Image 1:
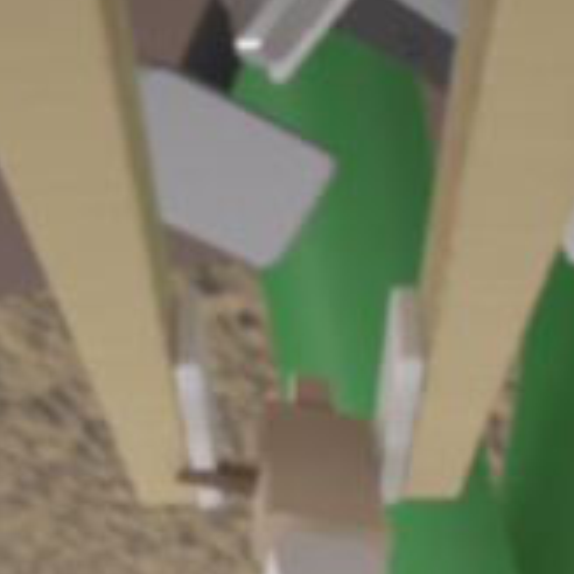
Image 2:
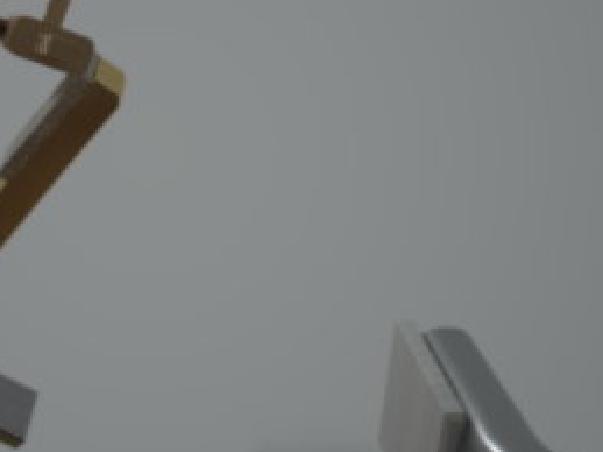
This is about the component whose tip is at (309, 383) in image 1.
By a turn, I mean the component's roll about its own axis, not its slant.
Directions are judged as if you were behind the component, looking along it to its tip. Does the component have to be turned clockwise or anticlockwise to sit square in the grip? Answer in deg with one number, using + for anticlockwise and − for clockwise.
14

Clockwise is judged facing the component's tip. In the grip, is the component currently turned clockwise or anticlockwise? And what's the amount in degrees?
Anticlockwise, 14 degrees
